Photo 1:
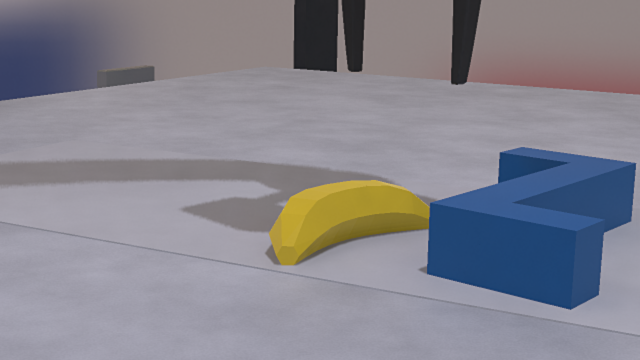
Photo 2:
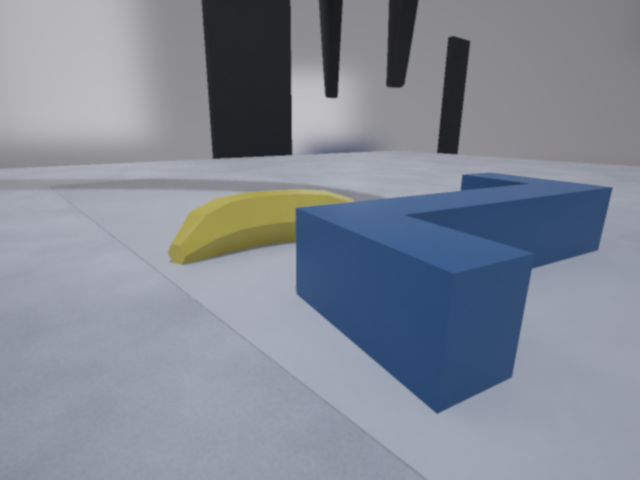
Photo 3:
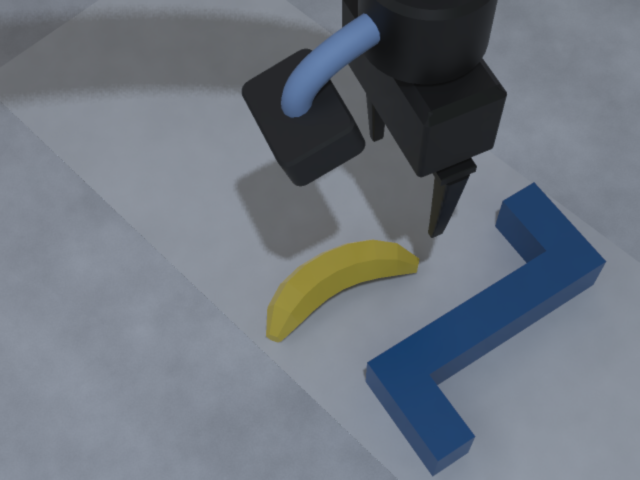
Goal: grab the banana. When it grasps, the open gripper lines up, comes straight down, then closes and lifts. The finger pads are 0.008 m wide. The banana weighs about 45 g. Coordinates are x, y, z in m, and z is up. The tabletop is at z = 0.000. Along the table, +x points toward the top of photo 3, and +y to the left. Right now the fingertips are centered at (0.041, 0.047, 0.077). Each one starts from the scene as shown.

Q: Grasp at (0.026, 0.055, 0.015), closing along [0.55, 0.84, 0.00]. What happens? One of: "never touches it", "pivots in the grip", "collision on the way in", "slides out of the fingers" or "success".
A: slides out of the fingers

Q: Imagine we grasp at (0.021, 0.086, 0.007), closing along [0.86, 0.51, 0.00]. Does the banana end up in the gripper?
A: Yes

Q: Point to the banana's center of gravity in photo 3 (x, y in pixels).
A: (335, 277)
